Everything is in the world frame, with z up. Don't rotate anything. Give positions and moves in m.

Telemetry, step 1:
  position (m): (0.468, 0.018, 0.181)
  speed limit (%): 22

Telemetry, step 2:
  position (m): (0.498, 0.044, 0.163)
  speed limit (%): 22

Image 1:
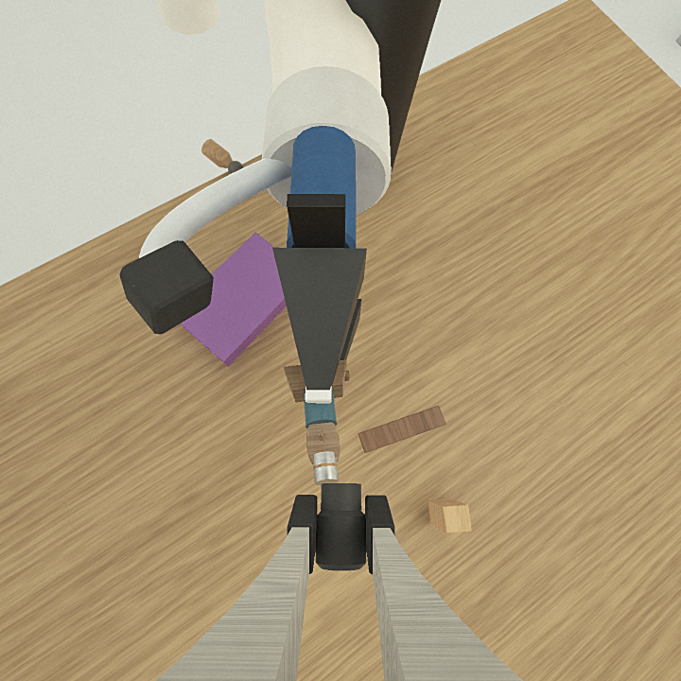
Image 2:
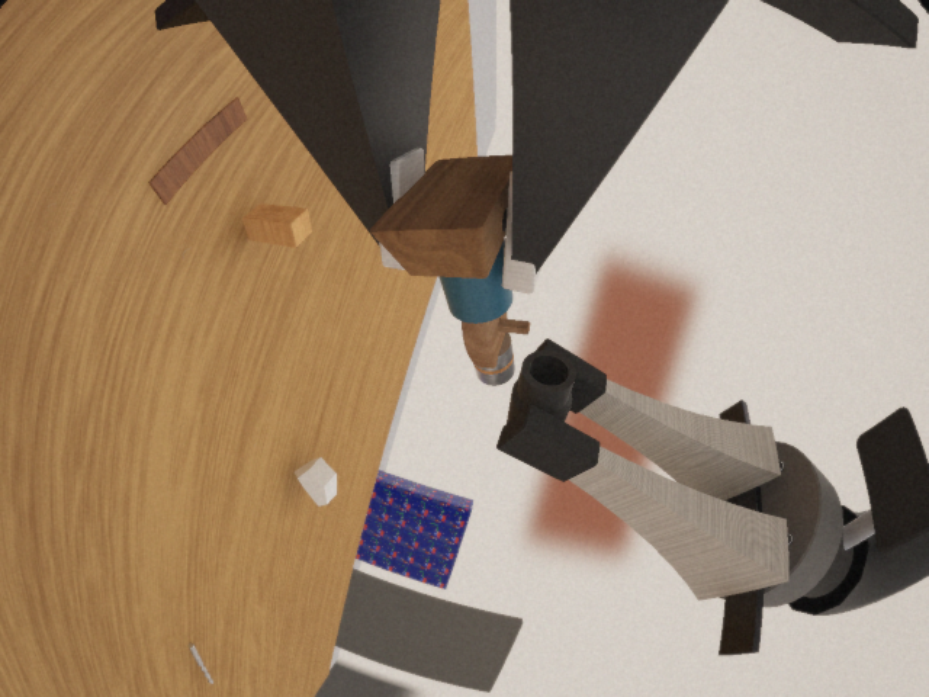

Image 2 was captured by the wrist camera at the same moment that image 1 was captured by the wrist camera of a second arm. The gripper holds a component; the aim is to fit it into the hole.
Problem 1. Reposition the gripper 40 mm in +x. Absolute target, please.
(0.538, 0.044, 0.163)

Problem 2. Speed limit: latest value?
22%

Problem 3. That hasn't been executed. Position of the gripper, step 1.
(0.468, 0.018, 0.181)
